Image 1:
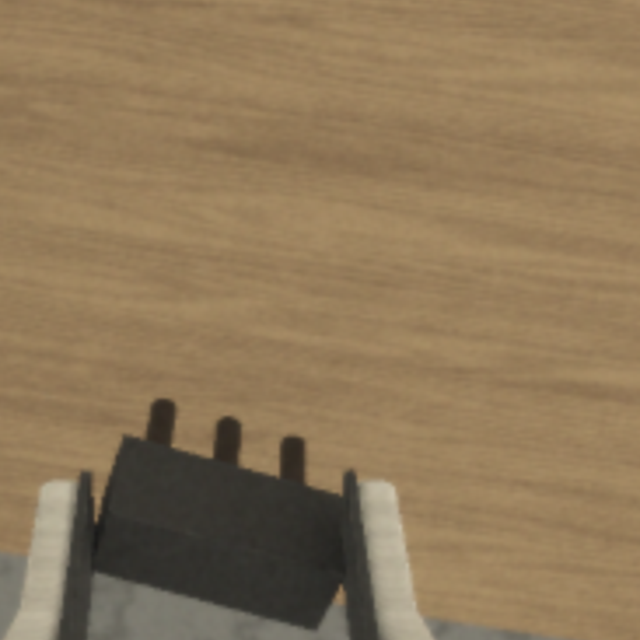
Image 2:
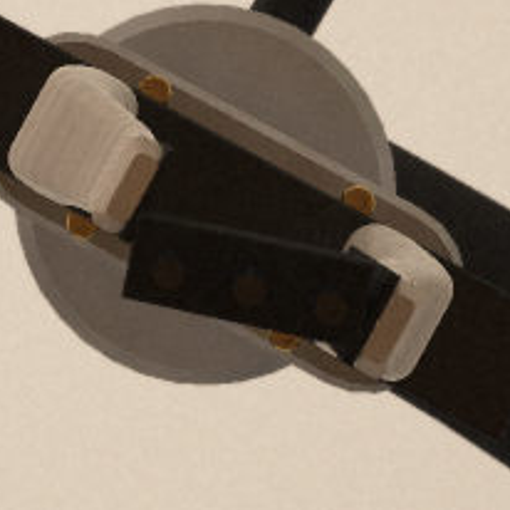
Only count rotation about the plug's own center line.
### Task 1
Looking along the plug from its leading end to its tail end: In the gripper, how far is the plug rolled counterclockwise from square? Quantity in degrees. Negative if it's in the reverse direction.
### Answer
17
